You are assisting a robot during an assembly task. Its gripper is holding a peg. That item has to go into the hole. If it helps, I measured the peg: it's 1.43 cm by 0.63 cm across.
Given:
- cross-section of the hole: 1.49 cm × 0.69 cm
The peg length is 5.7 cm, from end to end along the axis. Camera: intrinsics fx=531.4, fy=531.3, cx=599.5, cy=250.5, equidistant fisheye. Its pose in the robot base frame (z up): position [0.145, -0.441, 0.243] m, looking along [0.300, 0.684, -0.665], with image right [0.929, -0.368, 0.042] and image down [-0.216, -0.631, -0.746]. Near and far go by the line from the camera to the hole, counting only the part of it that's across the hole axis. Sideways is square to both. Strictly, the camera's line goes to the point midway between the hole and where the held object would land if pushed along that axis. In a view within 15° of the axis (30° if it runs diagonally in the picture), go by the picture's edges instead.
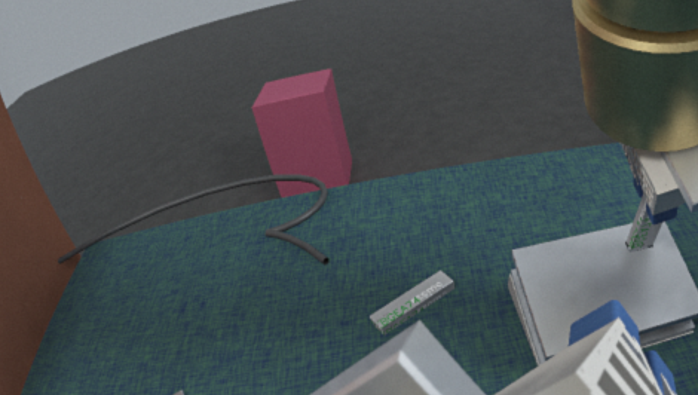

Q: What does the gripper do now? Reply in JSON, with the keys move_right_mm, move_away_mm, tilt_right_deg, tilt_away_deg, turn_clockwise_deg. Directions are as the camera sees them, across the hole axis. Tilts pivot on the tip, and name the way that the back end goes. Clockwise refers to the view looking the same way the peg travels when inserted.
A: {"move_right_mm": 0.0, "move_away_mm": 0.0, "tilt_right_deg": 0, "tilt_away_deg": 0, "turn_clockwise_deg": 0}
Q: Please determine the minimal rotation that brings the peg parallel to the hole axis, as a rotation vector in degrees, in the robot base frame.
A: [0, 0, 0]
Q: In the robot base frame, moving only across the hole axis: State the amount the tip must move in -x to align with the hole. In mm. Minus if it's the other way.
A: 0.0
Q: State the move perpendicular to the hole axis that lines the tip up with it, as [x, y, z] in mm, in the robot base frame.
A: [0.0, 0.0, 0.0]
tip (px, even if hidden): [639, 243]
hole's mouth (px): [639, 244]
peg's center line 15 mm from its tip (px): [645, 228]
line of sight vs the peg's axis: 35 degrees
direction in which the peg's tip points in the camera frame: [-0.15, 0.52, 0.84]
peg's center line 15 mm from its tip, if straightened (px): [645, 229]
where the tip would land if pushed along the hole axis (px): [639, 244]
